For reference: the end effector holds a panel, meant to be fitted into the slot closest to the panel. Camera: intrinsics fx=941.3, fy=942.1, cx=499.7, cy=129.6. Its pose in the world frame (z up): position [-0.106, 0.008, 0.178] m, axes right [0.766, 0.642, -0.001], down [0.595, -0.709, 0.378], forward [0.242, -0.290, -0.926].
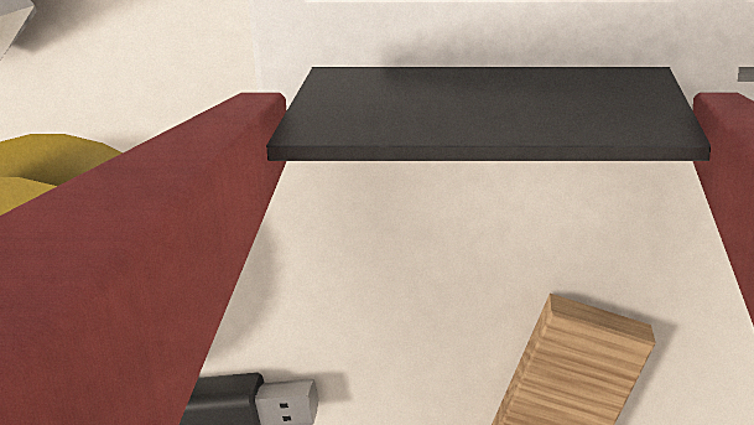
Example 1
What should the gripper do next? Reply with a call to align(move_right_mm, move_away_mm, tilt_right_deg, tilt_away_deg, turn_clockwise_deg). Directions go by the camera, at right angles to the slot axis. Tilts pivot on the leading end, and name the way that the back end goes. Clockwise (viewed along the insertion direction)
align(0.0, 0.1, 0, 0, 0)
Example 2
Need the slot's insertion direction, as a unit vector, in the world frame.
[0.00, 0.00, -1.00]
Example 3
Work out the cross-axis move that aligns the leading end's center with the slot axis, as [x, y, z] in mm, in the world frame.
[0.1, -0.1, 0.0]
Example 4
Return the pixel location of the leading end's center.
[490, 73]
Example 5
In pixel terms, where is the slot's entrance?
[490, 74]
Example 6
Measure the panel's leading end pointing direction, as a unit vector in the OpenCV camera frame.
[0.00, -0.38, 0.93]
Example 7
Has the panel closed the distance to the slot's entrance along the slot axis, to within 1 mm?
yes
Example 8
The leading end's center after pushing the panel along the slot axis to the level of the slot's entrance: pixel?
[490, 73]
